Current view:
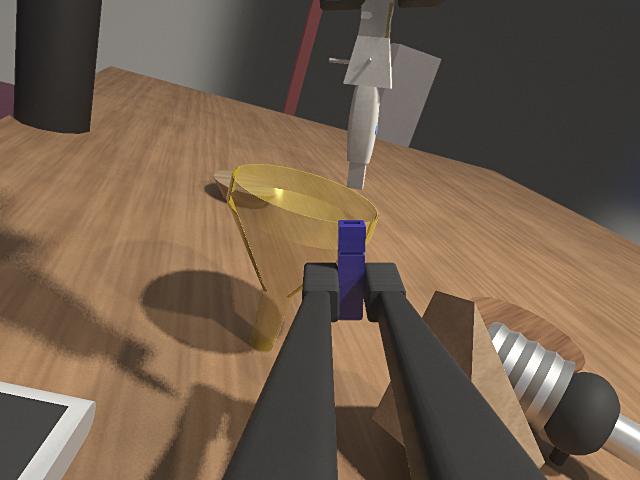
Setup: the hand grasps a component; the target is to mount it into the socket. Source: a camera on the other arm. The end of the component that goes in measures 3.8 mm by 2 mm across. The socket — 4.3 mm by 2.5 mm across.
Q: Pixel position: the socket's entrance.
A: (351, 222)
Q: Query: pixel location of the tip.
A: (354, 188)
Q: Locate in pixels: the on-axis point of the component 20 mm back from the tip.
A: (365, 102)
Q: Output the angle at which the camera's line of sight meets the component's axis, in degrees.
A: 77
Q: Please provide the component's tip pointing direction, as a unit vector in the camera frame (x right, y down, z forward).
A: [-0.10, 0.93, 0.35]
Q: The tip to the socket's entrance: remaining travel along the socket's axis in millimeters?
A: 11 mm
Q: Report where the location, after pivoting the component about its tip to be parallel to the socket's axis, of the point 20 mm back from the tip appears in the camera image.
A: (357, 102)
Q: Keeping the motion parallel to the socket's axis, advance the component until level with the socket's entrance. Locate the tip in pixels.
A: (353, 231)
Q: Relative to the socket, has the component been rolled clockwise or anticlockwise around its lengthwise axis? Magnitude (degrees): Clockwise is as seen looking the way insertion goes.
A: Unclear from this view: probably between 34° clockwise and 4° clockwise. A closer look or another angle would help.
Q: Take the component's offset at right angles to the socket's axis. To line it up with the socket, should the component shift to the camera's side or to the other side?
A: the other side
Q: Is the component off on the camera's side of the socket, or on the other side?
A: the camera's side
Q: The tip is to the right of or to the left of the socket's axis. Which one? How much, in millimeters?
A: 1 mm right
